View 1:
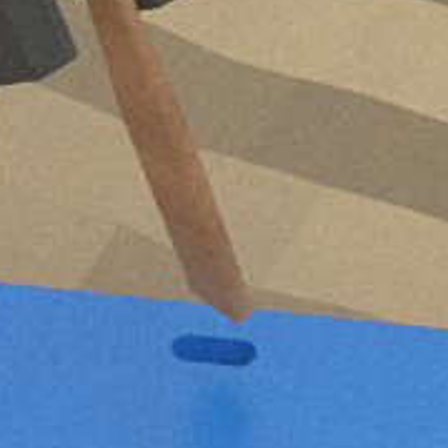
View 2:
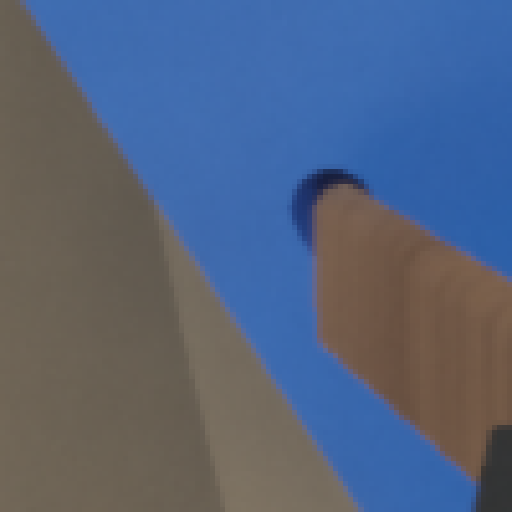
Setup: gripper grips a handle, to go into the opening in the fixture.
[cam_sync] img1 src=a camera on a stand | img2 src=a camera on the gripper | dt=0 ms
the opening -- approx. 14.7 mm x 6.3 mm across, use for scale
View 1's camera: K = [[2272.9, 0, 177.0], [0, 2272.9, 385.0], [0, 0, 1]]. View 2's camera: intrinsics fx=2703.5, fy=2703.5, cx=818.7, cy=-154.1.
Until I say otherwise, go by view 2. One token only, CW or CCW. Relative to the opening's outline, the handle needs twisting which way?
CCW
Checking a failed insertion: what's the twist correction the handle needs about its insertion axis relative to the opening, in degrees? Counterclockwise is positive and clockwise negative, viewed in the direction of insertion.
32°
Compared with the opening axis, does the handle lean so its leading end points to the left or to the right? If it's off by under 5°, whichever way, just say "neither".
left
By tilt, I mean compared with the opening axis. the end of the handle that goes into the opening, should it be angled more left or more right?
right
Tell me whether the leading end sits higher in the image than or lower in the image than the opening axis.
higher
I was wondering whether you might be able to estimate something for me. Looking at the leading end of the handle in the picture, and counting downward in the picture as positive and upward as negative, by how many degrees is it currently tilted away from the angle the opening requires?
+3°
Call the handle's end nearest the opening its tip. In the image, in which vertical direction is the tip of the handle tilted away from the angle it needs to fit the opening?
Down
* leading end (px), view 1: [225, 308]
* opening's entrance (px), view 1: [213, 350]
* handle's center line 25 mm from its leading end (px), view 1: [195, 229]
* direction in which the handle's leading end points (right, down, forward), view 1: [0.20, 0.46, 0.87]
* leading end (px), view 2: [331, 261]
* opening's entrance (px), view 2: [360, 253]
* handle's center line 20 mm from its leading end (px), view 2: [395, 308]
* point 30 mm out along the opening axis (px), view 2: [319, 358]
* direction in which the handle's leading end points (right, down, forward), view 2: [-0.38, -0.02, 0.92]
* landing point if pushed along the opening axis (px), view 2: [345, 230]
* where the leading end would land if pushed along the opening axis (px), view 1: [226, 351]
